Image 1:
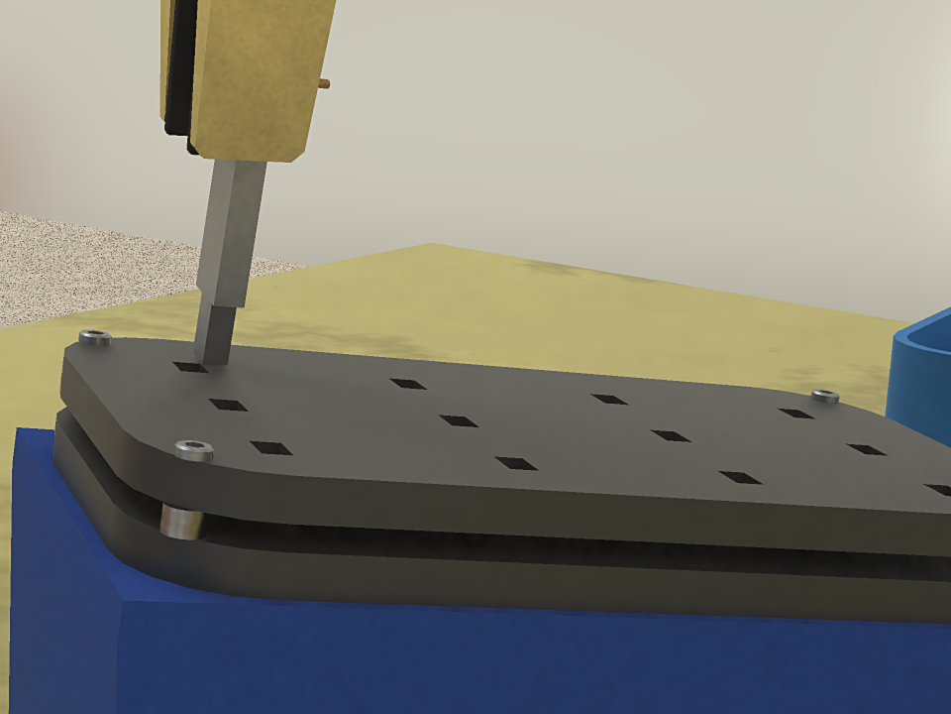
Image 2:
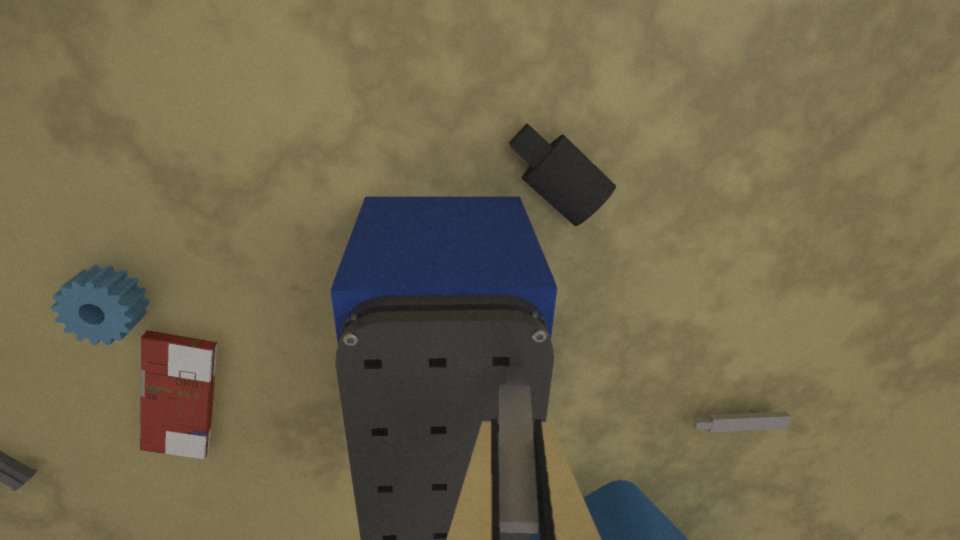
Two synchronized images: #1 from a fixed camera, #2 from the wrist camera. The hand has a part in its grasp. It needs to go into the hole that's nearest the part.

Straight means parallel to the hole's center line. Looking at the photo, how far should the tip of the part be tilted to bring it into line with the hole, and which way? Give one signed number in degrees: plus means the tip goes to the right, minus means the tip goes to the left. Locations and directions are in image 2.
-5°
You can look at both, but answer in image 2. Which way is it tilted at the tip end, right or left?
right
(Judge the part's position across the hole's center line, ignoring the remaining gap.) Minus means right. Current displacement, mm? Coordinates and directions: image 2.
-3.4 mm
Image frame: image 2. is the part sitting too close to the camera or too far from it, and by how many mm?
too far from the camera, 4.1 mm
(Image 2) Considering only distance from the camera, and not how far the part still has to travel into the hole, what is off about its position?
It is too far from the camera
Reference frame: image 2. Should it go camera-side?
Yes.
